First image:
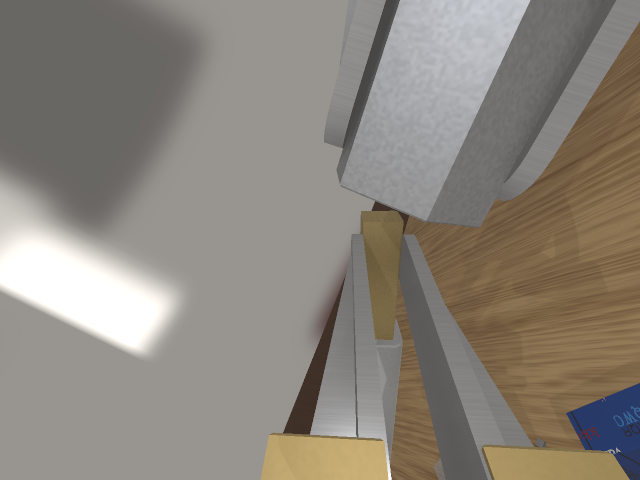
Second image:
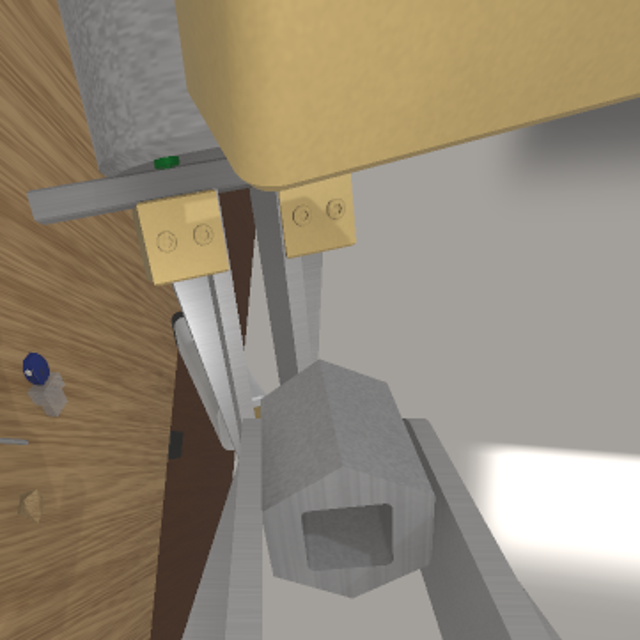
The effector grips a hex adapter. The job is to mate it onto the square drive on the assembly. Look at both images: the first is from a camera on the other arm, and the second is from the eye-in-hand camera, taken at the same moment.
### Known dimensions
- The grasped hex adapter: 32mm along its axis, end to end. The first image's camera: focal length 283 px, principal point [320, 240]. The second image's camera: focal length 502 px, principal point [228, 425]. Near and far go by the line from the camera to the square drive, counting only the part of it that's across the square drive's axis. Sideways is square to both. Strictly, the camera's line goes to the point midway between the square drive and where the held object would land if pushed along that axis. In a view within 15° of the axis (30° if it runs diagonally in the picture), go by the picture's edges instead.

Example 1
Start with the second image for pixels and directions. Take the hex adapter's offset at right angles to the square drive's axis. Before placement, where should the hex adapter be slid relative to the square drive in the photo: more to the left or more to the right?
It should be slid more to the left.
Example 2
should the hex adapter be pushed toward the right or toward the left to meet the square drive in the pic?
toward the left
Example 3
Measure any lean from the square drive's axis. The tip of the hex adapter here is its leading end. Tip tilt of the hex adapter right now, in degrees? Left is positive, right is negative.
-16°
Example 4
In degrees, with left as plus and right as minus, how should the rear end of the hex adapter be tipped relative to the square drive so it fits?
-16°
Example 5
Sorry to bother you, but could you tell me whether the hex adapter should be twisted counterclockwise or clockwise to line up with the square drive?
Clockwise
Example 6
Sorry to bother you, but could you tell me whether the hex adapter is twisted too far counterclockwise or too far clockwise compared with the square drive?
Counterclockwise
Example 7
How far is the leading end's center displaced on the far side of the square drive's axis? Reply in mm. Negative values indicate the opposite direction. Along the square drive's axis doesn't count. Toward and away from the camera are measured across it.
-35
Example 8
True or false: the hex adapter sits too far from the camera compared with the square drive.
False
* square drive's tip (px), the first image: [381, 216]
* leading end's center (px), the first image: [400, 197]
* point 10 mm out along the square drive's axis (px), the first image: [382, 186]
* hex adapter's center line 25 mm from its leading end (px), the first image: [464, 43]
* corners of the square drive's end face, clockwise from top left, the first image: [360, 210], [396, 210], [404, 221], [363, 221]
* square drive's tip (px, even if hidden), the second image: [295, 512]
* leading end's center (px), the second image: [325, 420]
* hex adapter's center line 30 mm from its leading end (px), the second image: [346, 527]
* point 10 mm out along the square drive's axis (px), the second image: [310, 537]
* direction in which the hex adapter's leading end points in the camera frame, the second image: [0.05, -0.56, 0.83]
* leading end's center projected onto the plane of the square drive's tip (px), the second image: [296, 385]
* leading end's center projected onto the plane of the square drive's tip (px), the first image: [394, 271]
